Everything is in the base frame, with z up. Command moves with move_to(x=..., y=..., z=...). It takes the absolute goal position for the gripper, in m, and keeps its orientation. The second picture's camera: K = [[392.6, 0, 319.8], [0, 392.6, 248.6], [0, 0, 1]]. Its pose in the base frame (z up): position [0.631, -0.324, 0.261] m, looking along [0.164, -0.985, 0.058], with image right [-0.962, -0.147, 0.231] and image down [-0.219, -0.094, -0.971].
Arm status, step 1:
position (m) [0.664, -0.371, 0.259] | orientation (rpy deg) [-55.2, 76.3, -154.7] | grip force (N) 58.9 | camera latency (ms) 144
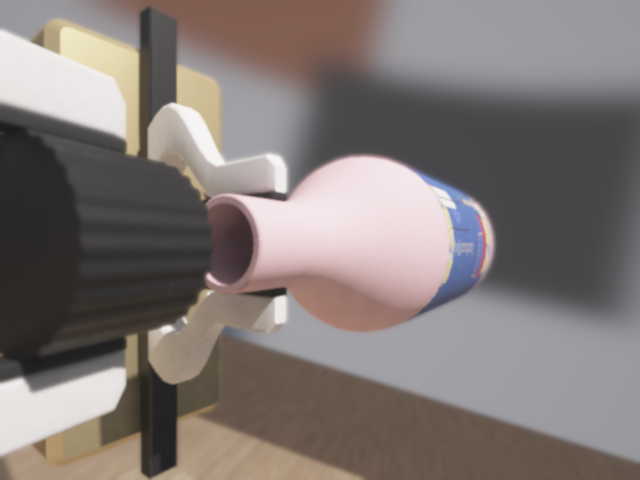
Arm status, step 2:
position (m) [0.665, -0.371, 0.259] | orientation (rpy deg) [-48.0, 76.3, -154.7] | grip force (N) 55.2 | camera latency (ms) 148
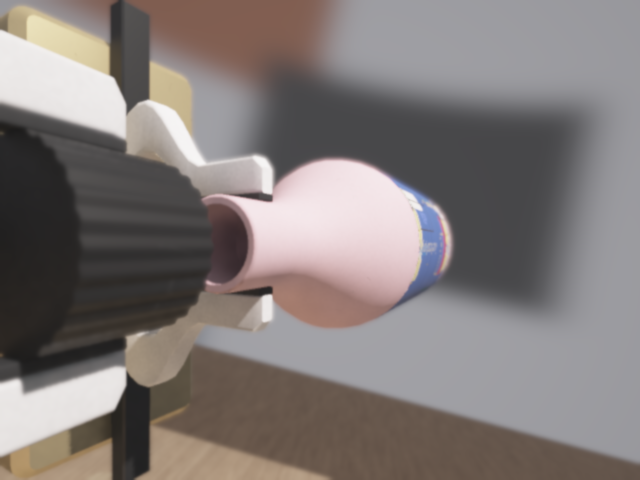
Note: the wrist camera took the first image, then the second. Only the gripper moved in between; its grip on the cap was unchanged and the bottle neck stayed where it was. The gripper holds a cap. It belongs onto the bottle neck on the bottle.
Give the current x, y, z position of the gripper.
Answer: [0.665, -0.371, 0.259]
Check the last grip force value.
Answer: 55.2 N
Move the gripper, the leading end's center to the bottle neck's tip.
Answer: move_to(x=0.661, y=-0.385, z=0.261)
